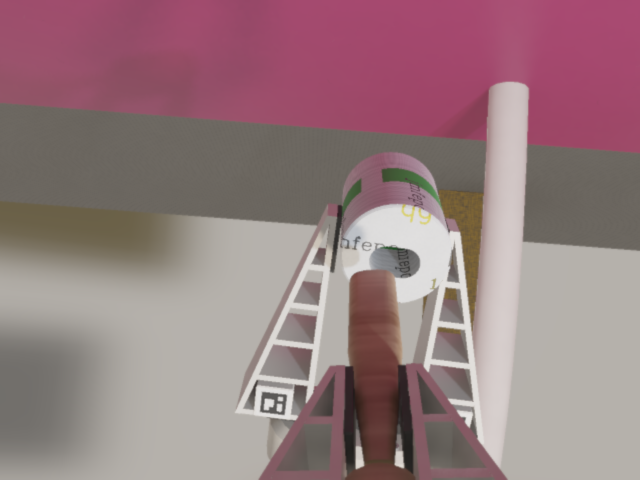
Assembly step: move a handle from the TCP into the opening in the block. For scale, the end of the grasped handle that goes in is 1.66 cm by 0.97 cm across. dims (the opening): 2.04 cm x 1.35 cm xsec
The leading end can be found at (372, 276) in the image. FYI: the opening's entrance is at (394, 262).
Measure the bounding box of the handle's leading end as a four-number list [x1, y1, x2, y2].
[358, 269, 385, 283]

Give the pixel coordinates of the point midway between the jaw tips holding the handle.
(376, 386)

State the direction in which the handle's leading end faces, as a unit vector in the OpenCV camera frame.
[0.05, -0.45, 0.89]

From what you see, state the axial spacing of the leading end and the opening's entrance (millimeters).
20.5 mm

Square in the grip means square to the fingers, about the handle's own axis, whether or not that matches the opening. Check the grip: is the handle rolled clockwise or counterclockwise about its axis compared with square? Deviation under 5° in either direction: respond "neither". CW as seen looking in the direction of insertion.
neither

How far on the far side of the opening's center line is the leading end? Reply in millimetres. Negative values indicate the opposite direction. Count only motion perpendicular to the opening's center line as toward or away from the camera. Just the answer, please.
-6.2

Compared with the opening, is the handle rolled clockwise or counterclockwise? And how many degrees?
Counterclockwise, 11°

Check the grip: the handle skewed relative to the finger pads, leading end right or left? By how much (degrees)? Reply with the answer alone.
0°
